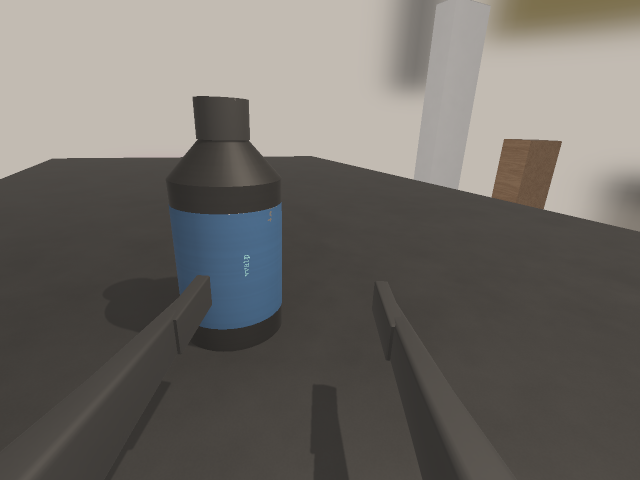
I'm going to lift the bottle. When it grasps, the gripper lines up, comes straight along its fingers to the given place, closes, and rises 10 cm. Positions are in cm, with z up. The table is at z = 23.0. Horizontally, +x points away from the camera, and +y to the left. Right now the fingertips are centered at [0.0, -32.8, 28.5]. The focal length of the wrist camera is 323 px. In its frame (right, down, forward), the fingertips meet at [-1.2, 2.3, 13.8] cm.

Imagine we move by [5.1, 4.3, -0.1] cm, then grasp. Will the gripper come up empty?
No

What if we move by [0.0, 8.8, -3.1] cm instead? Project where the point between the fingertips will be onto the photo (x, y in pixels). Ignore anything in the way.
[97, 347]

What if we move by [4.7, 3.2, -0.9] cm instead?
[242, 265]

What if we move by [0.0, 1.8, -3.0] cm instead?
[253, 350]
